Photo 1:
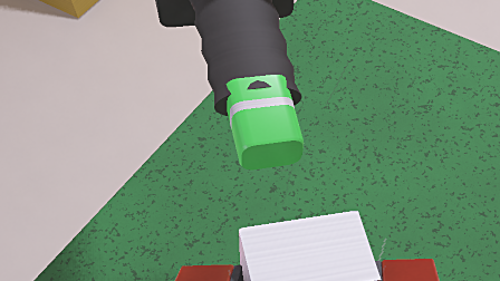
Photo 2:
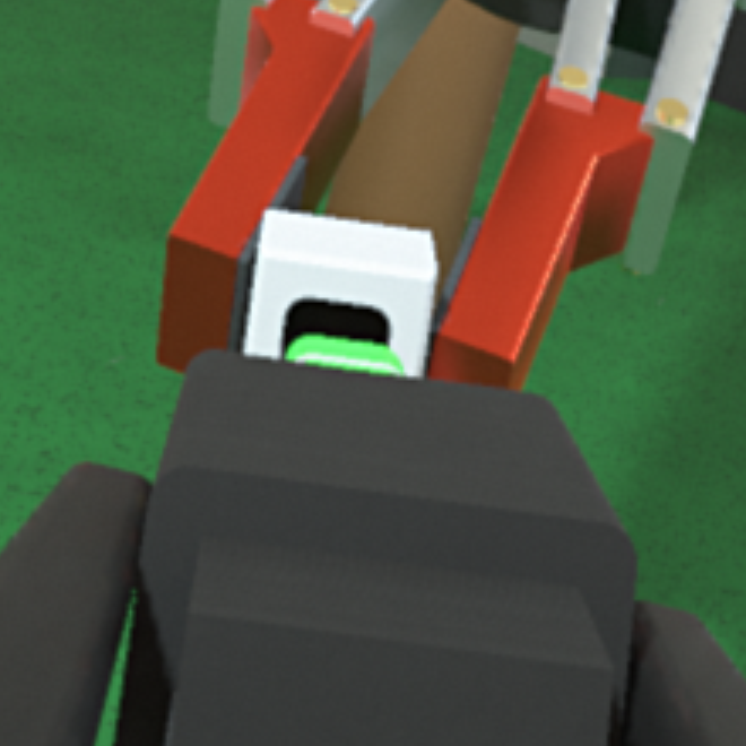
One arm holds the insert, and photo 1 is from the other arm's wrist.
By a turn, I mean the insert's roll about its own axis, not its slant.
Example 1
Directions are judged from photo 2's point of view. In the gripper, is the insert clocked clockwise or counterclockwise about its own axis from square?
counterclockwise
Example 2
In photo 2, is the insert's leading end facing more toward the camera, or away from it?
away
